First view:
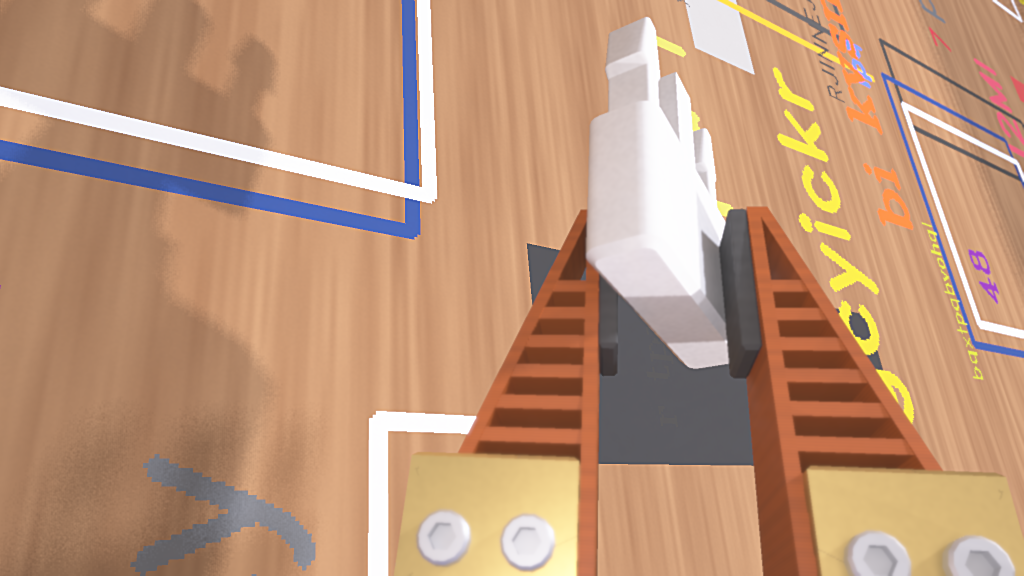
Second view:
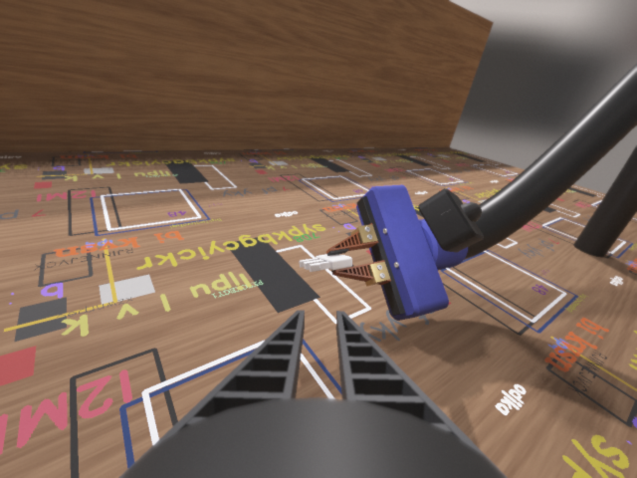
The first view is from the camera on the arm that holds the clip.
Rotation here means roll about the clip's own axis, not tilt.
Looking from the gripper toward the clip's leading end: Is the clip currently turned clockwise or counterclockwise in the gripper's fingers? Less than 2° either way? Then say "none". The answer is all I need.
counterclockwise
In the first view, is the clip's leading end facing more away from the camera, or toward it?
away
